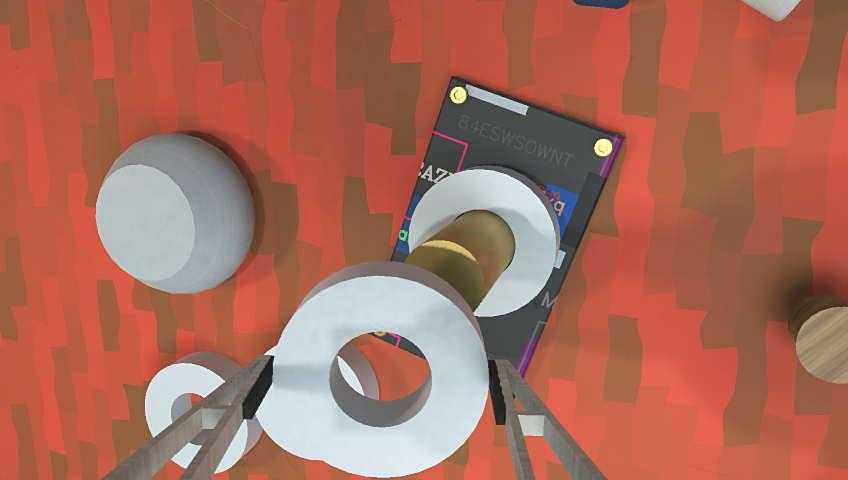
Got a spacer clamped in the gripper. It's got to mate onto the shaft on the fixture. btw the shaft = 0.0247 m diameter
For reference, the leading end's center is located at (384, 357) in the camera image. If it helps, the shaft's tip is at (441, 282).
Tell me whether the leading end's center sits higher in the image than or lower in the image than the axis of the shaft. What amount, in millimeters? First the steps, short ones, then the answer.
Leading end at (384, 357), shaft at (441, 282)
Gap along the axis ≈ 16.8 mm
Pushed straight on, it lands at (404, 335)
Its miss has a component of 56.8 px toward the bottom of the picture
Scale that way ≈ 3.29 px/mm
Offset = 56.8 / 3.29 = 17.3 mm
So: Lower, 17.3 mm
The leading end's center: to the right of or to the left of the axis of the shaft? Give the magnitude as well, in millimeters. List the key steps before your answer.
Leading end at (384, 357), shaft at (441, 282)
Gap along the axis ≈ 16.8 mm
Pushed straight on, it lands at (404, 335)
Its miss has a component of 37.2 px left
Scale that way ≈ 3.31 px/mm
Offset = 37.2 / 3.31 = 11.2 mm
So: Left, 11.2 mm
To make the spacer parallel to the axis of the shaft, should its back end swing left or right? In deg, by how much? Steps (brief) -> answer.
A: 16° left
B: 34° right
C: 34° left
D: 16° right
Leading end at (384, 357)
10 mm back along its center line: (382, 372)
If it were straight, that would be at (371, 371)
The difference has a component of 10.2 px right
At about 3.68 px/mm, that's 10.2 / 3.68 = 2.8 mm
Its back end leans asin(2.8 / 10) = 16° that way, so its leading end points left
So: A
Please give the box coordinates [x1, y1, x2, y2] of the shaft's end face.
[400, 240, 484, 324]
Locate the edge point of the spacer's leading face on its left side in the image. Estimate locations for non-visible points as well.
(285, 356)
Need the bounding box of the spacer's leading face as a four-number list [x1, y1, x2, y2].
[286, 260, 484, 447]
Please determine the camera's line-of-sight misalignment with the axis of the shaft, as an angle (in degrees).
22°
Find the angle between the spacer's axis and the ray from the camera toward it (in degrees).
23°
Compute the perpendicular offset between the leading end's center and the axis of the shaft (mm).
20.6 mm
